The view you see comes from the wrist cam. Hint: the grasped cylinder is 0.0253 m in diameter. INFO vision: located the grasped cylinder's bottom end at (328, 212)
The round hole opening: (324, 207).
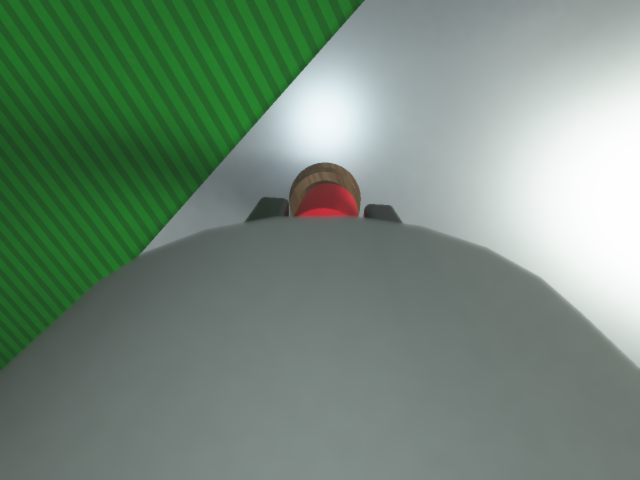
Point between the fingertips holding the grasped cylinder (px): (324, 233)
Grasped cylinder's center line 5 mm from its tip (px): (327, 214)
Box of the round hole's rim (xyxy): [298, 180, 351, 232]
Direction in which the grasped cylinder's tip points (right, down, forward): [0.05, -0.31, 0.95]
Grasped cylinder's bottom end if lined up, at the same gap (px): (324, 215)
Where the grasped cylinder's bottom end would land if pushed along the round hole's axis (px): (327, 204)
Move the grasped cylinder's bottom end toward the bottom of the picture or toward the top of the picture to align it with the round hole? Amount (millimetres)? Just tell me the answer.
1.6 mm down
